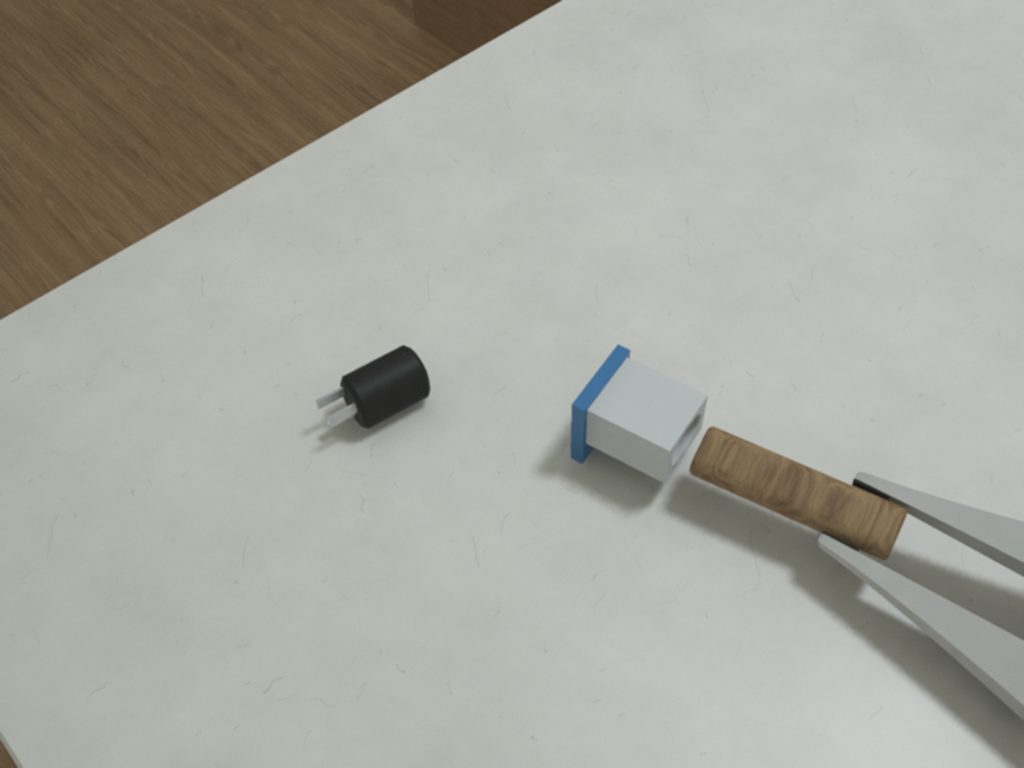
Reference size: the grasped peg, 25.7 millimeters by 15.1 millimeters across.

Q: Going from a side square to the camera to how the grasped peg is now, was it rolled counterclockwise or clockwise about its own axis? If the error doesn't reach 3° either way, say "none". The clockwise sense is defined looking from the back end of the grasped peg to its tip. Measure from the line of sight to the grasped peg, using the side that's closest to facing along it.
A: Clockwise
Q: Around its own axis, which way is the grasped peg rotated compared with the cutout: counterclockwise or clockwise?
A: Counterclockwise
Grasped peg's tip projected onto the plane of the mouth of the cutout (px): [684, 441]
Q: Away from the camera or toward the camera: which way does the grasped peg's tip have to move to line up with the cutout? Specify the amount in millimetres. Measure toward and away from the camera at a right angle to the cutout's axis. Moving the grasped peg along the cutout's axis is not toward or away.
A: Unclear from this view: somewhere between 8 mm toward and 3 mm away. I'd look again from closer, or from another side.
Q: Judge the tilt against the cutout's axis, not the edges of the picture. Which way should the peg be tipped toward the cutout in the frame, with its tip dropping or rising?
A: rising
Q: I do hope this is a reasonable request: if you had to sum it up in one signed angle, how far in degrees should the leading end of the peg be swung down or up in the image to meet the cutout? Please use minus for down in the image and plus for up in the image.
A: +3°
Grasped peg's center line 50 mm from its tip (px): [799, 493]
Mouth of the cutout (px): [686, 439]
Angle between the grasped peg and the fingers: 6°
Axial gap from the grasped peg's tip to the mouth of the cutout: 8 mm
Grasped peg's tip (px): [699, 449]
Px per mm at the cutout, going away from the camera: 0.4
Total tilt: 3°
